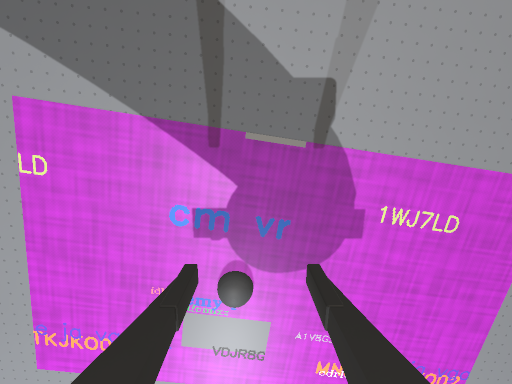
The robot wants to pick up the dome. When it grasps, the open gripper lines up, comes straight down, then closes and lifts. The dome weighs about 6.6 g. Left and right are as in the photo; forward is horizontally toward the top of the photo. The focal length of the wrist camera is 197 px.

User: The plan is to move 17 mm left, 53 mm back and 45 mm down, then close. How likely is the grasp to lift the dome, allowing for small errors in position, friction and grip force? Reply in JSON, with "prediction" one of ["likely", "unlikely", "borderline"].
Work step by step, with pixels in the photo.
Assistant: Open fingertips: (195, 295) and (271, 295)
Their height above the table: 12 mm
Way in: clear.
The fingers overlap it by 6 mm from their tips.
They meet a corner or a slope.
That's too steep for friction to hold.
Answer: {"prediction": "unlikely"}

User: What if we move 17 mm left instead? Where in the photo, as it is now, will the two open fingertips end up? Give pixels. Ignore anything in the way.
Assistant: (171, 273) and (279, 273)

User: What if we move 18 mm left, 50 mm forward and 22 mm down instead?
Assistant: (177, 189) and (276, 189)
